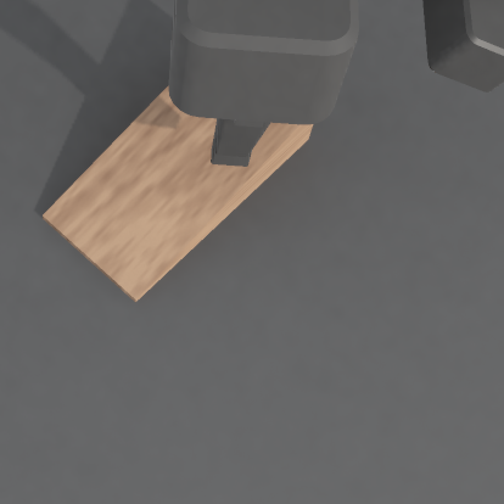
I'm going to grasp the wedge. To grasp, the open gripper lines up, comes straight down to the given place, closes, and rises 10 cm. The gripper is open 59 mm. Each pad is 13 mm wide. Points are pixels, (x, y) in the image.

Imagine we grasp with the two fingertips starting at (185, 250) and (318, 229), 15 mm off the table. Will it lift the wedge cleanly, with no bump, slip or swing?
No.
